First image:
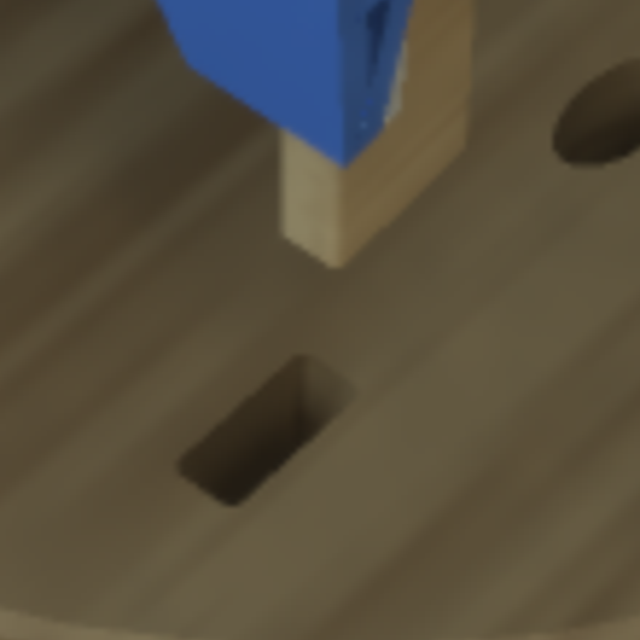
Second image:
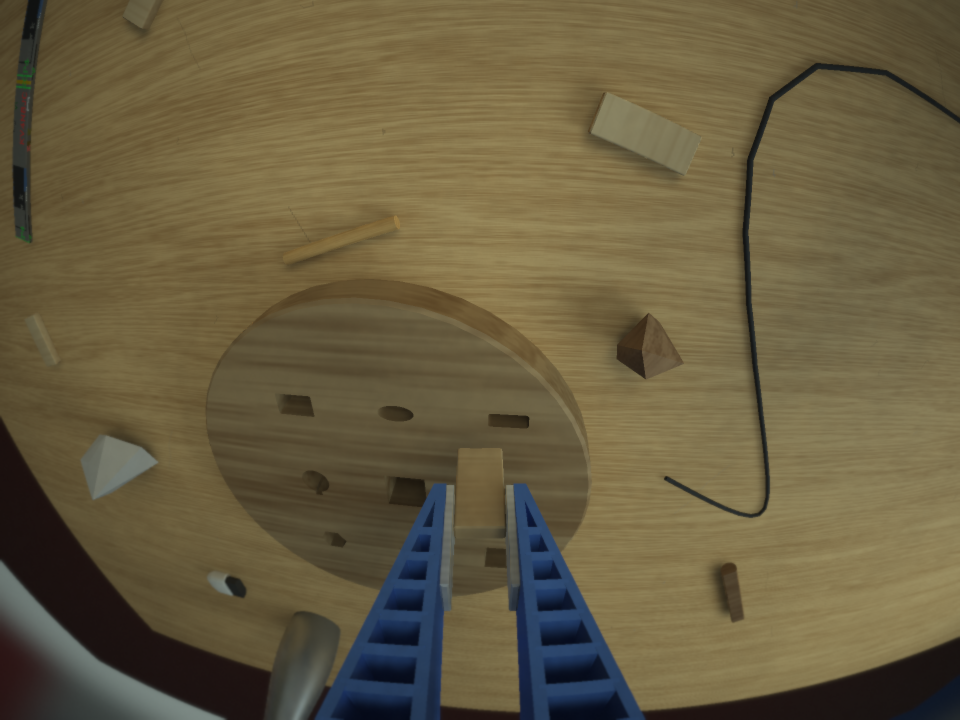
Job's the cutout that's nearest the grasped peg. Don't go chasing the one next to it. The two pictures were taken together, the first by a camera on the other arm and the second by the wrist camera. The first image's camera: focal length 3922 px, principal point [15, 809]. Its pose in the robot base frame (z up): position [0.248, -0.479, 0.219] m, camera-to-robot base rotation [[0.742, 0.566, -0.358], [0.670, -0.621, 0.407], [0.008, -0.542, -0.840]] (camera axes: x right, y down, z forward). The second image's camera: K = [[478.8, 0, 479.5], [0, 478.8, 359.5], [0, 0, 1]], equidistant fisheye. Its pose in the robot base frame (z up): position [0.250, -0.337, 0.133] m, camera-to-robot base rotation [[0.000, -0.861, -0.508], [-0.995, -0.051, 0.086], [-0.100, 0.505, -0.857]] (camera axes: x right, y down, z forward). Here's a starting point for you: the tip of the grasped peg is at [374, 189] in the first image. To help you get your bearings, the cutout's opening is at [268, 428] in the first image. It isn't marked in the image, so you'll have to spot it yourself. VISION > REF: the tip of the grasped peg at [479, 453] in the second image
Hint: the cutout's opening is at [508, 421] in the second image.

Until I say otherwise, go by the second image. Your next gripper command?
Tilt the grasped peg's tail end 5.8° to the left, pivoting on its tip. Shift the grasped peg 8.4 mm to the right. Then guide it straight in.
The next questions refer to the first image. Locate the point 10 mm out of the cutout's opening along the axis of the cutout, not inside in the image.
[277, 340]
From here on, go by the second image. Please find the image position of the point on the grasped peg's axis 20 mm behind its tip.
[479, 498]
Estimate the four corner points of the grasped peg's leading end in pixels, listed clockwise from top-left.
[458, 448], [500, 448], [500, 458], [459, 458]
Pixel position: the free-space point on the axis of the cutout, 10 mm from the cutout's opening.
[506, 438]
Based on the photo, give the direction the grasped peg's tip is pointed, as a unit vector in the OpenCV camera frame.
[0.00, -0.51, 0.86]
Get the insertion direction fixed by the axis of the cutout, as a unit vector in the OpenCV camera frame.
[0.10, -0.51, 0.86]
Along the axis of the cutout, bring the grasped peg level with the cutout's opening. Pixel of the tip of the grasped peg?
[485, 417]
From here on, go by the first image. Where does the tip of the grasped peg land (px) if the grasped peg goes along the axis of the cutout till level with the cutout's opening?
[352, 369]
